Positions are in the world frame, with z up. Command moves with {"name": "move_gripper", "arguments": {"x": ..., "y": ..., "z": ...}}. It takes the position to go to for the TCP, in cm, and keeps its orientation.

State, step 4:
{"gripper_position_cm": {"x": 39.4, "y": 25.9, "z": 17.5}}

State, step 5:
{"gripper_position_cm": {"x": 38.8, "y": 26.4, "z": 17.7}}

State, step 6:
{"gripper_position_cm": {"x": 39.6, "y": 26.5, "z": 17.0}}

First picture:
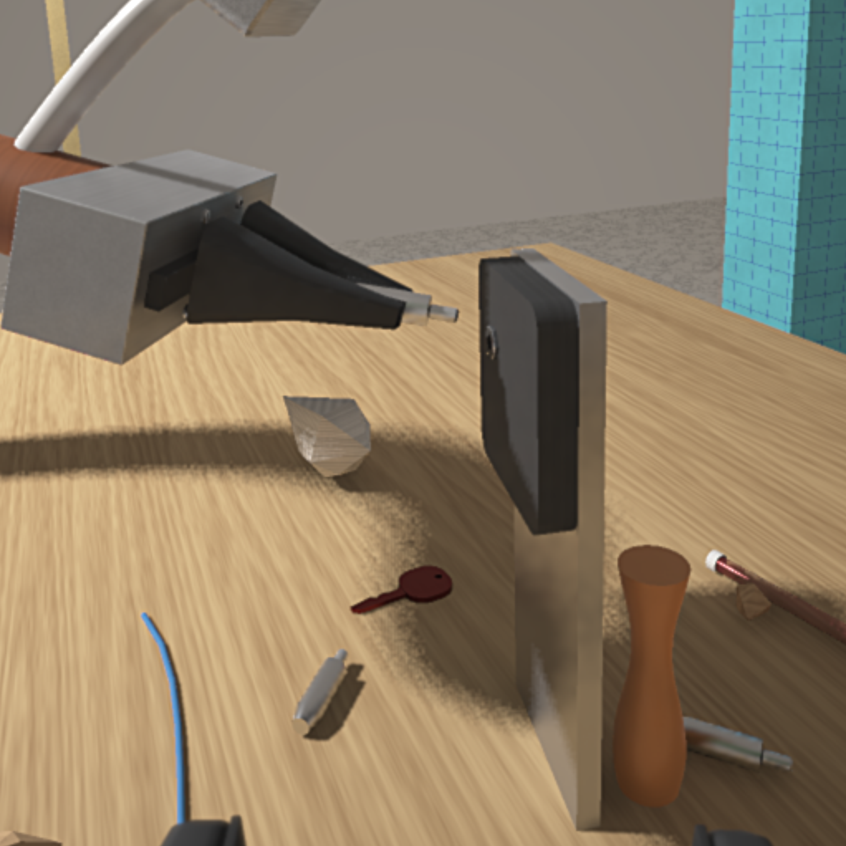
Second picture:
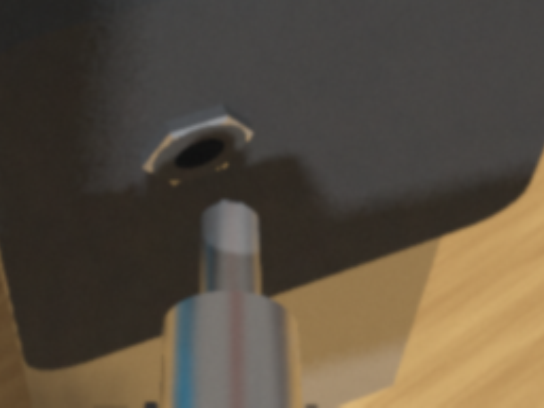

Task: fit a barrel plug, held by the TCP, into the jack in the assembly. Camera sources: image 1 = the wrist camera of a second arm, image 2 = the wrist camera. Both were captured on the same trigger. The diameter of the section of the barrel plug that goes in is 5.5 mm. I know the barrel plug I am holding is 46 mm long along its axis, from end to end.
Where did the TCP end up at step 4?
{"x": 39.4, "y": 25.9, "z": 17.5}
